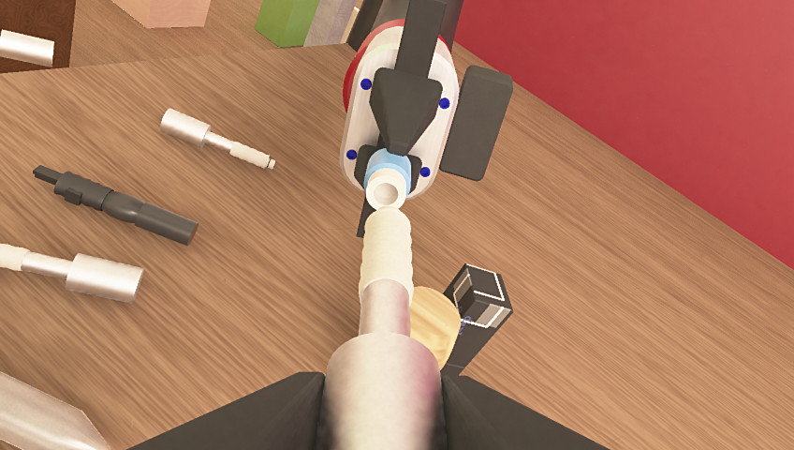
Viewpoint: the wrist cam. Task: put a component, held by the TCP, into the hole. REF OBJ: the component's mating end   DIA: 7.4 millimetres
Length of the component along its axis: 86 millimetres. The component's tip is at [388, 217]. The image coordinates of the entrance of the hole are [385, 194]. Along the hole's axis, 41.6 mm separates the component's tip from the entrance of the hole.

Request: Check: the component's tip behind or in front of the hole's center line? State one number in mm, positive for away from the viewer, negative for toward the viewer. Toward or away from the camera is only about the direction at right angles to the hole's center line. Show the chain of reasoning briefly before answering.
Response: Tip at [388, 217], hole at [385, 194]
Gap along the axis ≈ 41.6 mm
Pushed straight in, it lands at [394, 159]
Its miss has a component of 36.0 px toward the viewer
Scale that way ≈ 2.77 px/mm
Offset = 36.0 / 2.77 = 13.0 mm
Final answer: -13.0
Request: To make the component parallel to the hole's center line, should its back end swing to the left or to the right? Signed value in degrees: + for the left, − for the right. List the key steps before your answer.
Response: Tip at [388, 217]
50 mm back along its center line: [384, 355]
If it were straight, that would be at [372, 351]
The difference has a component of 11.9 px to the right
At about 5.78 px/mm, that's 11.9 / 5.78 = 2.1 mm
Its back end leans asin(2.1 / 50) = 2° that way, so its tip points to the left
Final answer: 2
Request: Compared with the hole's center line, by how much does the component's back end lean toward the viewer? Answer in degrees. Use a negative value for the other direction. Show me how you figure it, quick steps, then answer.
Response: Tip at [388, 217]
50 mm back along its center line: [384, 355]
If it were straight, that would be at [372, 351]
The difference has a component of 3.4 px away from the viewer
At about 4.41 px/mm, that's 3.4 / 4.41 = 0.8 mm
Its back end leans asin(0.8 / 50) = 1° that way, so its tip points toward the viewer
Final answer: -1
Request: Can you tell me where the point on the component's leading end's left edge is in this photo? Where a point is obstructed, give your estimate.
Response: [373, 216]
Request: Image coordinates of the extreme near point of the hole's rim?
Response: [387, 182]
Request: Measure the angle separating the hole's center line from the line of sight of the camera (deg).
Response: 25 degrees
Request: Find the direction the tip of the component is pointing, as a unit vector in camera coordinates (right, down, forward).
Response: [0.00, -0.49, 0.87]
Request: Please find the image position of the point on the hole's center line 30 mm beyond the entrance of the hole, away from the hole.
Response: [379, 237]
